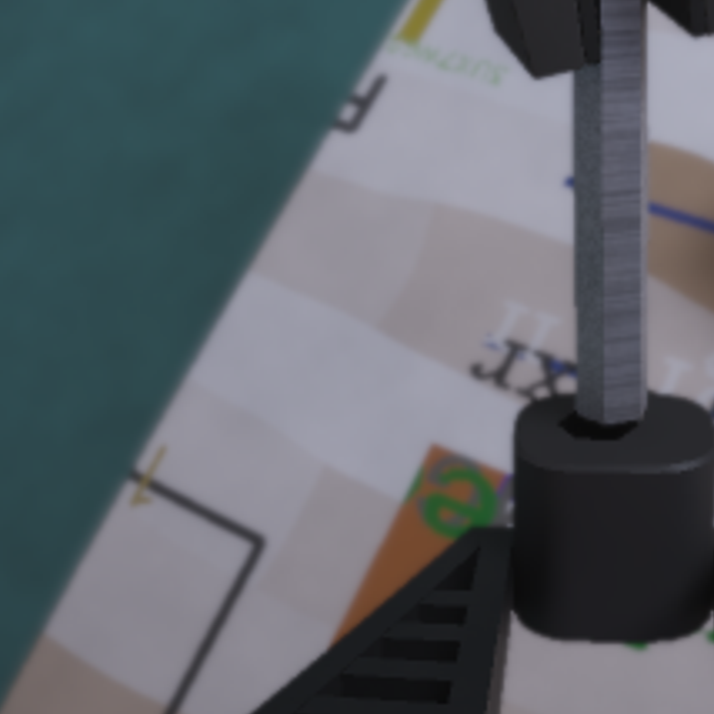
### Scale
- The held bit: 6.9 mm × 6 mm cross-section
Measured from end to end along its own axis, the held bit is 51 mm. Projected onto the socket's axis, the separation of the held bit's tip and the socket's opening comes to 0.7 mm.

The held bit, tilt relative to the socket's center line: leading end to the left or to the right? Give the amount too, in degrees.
Right, 1 degree

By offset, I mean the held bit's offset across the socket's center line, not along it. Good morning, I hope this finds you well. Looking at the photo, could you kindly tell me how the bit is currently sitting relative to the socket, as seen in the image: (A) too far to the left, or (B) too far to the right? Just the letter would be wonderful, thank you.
B

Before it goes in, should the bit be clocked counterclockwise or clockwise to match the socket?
clockwise
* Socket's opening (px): [597, 424]
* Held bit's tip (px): [612, 412]
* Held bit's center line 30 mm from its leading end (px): [610, 96]
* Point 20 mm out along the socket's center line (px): [600, 216]
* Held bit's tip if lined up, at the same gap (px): [597, 417]
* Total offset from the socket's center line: 1.9 mm
